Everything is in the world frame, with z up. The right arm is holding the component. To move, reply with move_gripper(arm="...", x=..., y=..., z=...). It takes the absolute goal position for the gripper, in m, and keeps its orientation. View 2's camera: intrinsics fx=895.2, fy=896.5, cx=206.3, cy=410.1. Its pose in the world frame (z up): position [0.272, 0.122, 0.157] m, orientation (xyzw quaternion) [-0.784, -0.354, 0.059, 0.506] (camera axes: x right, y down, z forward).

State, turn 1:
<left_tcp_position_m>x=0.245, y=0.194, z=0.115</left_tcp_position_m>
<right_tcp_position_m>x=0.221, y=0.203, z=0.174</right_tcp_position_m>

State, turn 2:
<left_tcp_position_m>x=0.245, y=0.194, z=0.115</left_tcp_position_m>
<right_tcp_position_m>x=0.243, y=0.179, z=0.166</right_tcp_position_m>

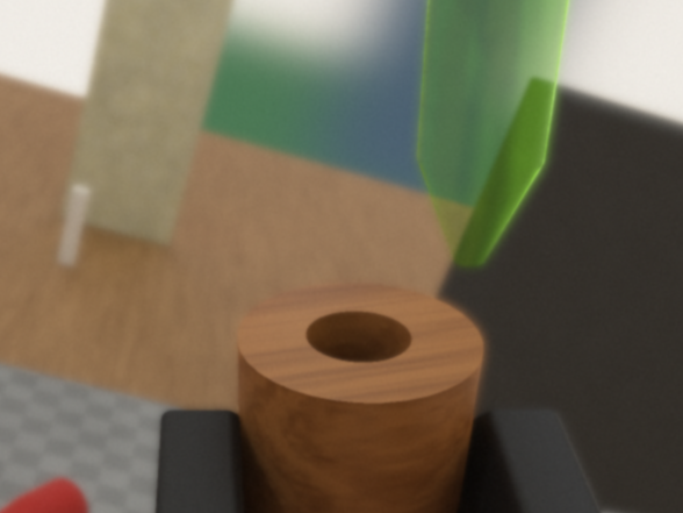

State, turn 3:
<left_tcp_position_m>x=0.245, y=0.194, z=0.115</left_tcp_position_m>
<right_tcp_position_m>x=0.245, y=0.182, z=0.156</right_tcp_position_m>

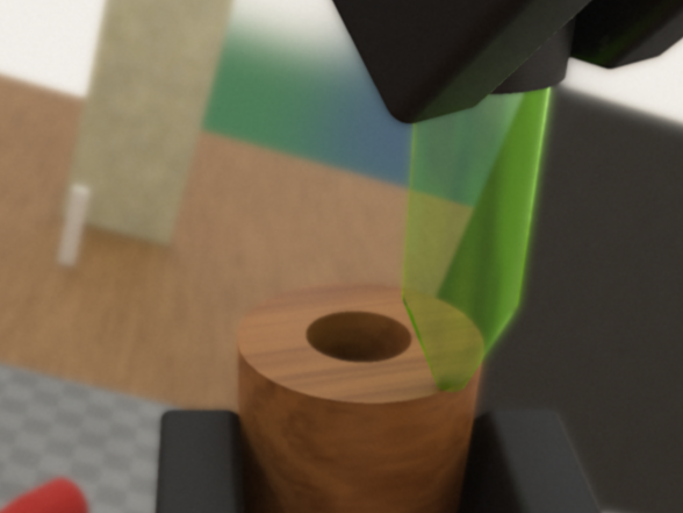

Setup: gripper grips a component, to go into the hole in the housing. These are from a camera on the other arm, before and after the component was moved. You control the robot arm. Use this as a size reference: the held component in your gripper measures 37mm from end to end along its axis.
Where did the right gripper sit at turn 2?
x=0.243, y=0.179, z=0.166
